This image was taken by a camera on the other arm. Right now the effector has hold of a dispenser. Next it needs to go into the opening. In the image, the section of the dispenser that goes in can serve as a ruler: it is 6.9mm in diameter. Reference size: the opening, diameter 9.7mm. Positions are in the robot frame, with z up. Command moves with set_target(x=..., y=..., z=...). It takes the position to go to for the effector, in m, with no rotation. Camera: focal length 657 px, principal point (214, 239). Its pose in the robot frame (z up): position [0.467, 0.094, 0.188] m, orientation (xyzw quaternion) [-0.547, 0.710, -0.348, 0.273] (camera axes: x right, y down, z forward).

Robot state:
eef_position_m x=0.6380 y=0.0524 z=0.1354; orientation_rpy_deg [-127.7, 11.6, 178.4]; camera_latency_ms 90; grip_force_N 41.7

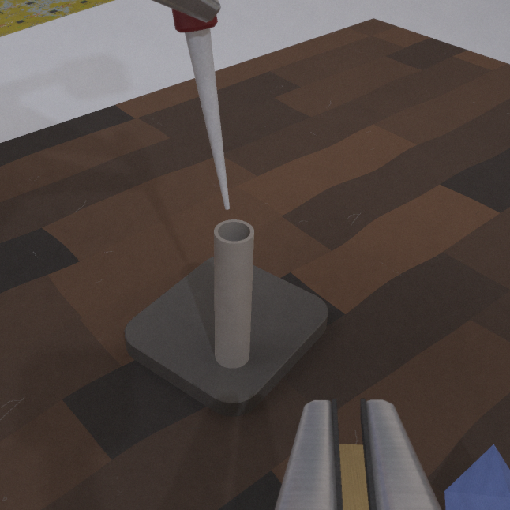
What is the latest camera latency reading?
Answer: 90 ms

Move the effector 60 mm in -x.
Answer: set_target(x=0.5780, y=0.0524, z=0.1354)
